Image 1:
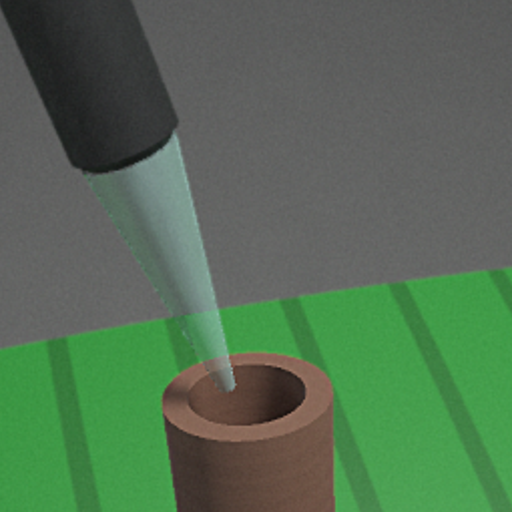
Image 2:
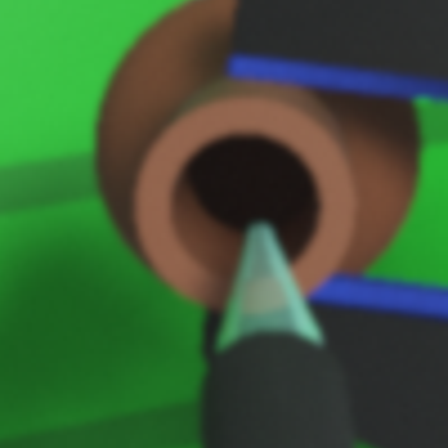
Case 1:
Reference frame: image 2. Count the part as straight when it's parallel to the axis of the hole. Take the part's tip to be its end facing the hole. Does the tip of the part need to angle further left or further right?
Further right
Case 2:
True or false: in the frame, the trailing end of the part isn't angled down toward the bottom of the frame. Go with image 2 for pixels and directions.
False
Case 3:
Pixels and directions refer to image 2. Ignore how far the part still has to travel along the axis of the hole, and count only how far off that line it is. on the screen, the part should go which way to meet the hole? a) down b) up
b
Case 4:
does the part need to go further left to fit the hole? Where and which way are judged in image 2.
yes
